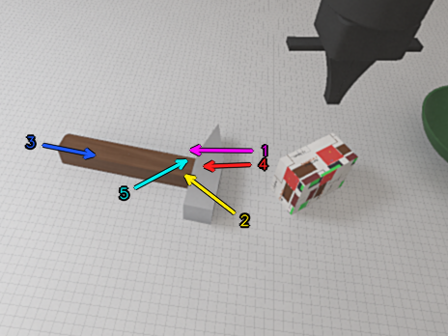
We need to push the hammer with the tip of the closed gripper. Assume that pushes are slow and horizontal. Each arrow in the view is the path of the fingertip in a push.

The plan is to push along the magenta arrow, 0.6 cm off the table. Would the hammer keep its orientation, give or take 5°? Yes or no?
No
